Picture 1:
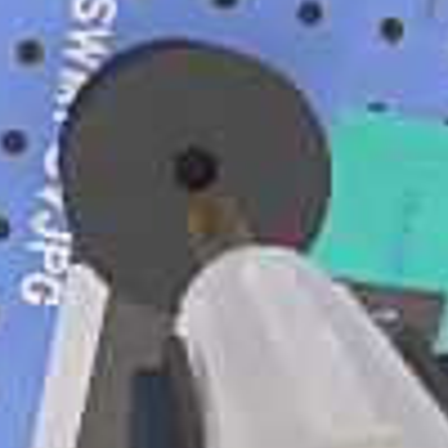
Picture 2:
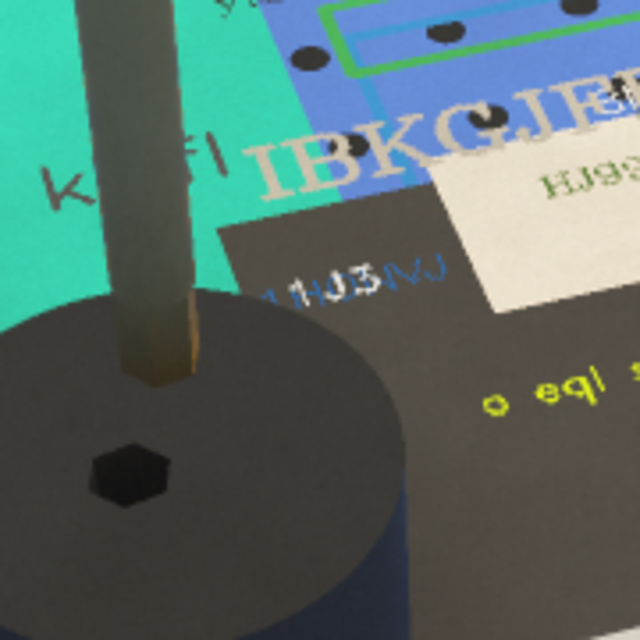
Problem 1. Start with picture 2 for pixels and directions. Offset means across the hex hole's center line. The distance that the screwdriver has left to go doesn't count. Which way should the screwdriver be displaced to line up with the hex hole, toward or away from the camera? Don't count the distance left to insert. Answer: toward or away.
toward
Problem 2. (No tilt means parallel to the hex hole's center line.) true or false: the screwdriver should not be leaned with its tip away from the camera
true
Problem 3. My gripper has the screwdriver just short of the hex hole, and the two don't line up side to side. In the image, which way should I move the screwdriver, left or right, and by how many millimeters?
Left, 4.3 mm
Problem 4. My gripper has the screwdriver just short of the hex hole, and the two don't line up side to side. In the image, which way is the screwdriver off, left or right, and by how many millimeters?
Right, 4.3 mm
